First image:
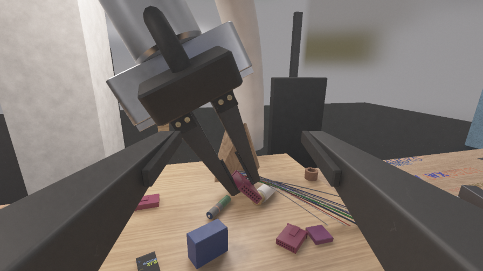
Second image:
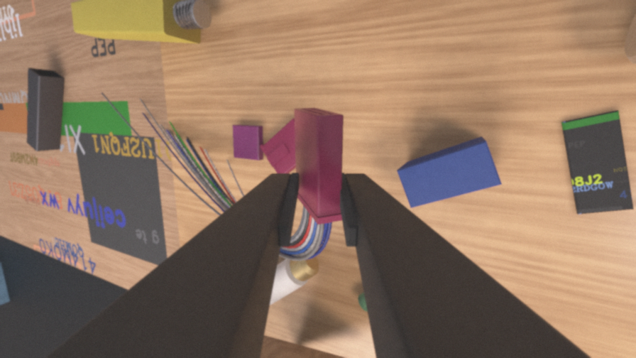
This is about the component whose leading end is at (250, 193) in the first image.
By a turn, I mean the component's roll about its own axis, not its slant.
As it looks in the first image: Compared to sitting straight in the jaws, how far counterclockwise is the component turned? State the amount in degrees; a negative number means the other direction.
19.5
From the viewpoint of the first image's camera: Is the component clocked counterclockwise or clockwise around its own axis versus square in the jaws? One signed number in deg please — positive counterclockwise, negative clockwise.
19.5
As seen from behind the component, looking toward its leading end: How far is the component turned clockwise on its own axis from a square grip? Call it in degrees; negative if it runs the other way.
19.5
